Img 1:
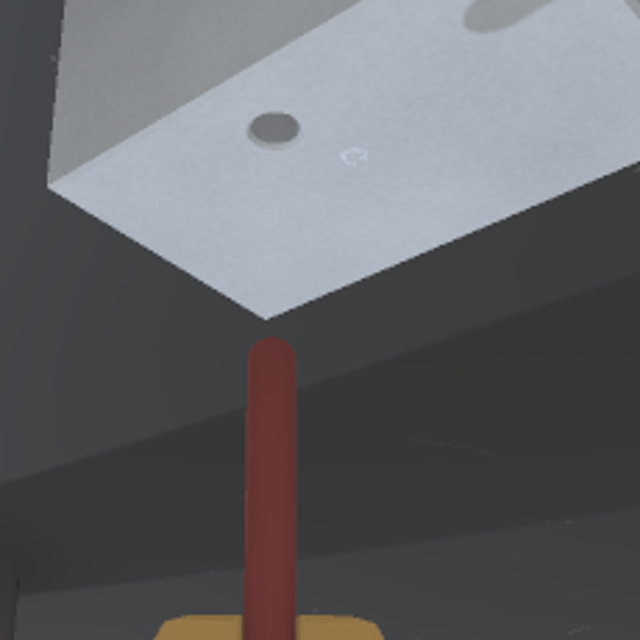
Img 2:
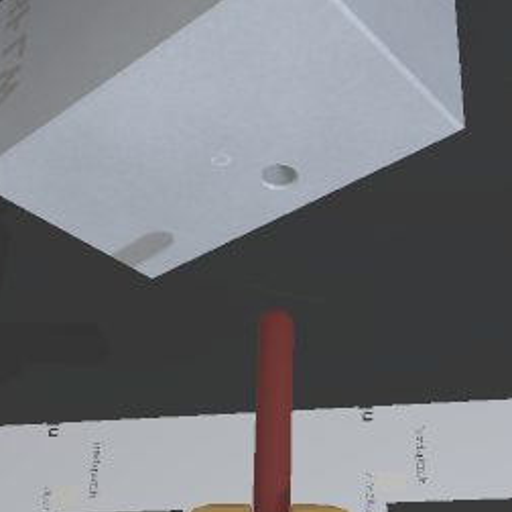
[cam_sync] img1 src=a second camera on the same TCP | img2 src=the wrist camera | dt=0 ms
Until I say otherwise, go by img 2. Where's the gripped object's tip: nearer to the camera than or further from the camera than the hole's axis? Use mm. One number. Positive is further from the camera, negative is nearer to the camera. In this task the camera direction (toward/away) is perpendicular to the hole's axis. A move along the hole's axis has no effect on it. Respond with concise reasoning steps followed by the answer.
Img 2: tip at [276, 311], hole at [278, 177]
Img 1: tip at [272, 340], hole at [275, 131]
Let g be the gap along the axis, d the offset away from img 2's camera, and s the offset to the right in img 2
s ≈ -0.1 mm
In img 2 it looks 18.5 mm out along the axis: 0.8 g + 0.6 d = 18.5
In img 1 it looks 20.6 mm out along the axis: 0.78 g - 0.62 d = 20.6
Solving: g = 24.7 mm, d = -2.1 mm
Answer: -2.1
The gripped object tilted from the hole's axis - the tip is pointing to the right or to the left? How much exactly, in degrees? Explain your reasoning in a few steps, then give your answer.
Tip at [276, 311]
20 mm back along its center line: [273, 442]
If it were straight, that would be at [274, 442]
The difference has a component of 1.1 px to the left
At about 7.41 px/mm, that's 1.1 / 7.41 = 0.1 mm
Its rear end leans asin(0.1 / 20) = 0° that way
Answer: 0°
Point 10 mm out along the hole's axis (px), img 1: [274, 208]
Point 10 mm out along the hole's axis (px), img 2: [277, 232]
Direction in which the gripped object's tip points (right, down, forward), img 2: [0.02, -0.93, 0.38]
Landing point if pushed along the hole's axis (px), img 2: [278, 169]
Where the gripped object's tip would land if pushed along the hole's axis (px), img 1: [275, 143]
